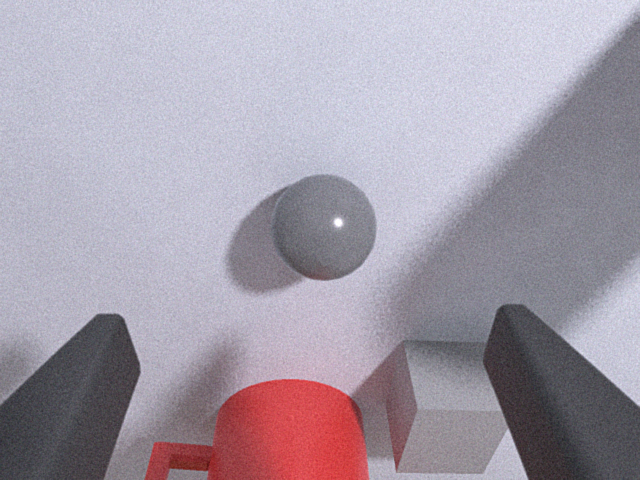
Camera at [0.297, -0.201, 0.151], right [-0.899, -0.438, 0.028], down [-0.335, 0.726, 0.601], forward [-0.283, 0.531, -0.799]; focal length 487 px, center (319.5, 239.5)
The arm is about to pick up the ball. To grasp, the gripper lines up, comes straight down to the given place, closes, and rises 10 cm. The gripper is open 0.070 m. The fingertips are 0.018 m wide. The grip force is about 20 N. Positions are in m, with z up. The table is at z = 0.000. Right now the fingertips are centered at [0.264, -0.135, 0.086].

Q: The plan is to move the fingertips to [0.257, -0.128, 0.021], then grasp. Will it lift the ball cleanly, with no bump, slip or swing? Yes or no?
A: Yes

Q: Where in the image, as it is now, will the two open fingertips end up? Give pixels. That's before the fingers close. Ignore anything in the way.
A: [210, 204] and [431, 200]
